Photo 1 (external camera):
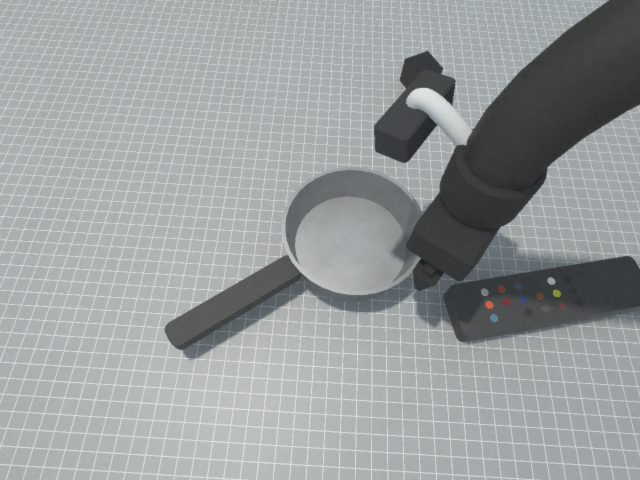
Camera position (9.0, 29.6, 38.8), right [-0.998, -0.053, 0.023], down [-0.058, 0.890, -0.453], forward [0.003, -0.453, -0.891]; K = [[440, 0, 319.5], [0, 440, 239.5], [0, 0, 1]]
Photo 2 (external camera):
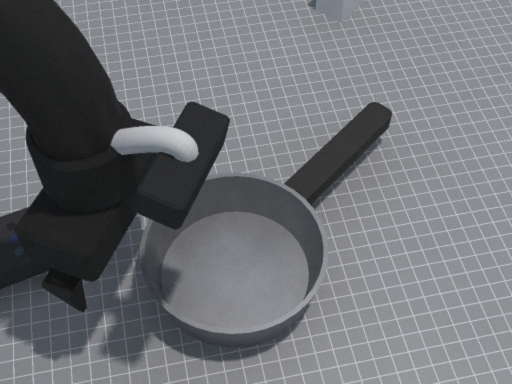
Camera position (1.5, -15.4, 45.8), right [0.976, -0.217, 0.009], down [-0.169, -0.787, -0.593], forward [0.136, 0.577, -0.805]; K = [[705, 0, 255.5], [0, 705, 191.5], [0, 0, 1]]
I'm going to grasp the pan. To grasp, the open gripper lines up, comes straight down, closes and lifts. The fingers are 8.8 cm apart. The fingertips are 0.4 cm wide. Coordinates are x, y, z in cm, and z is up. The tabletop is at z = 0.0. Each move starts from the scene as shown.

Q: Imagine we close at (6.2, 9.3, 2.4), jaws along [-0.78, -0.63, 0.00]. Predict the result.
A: The fingers miss it, and close on air.

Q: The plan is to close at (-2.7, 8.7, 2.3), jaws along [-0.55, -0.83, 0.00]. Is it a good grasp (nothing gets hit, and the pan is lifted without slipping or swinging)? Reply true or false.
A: false
